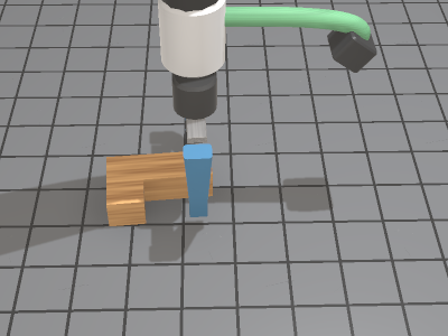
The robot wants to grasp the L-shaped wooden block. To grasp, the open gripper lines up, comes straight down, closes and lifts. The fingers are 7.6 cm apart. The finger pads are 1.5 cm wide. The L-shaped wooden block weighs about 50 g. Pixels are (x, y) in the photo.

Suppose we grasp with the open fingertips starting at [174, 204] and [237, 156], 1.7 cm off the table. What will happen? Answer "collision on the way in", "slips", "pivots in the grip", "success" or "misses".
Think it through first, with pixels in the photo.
Way in: clear.
The fingers overlap it by 0.9 cm from their tips.
They meet a corner or a slope.
That's too steep for friction to hold.
Answer: slips
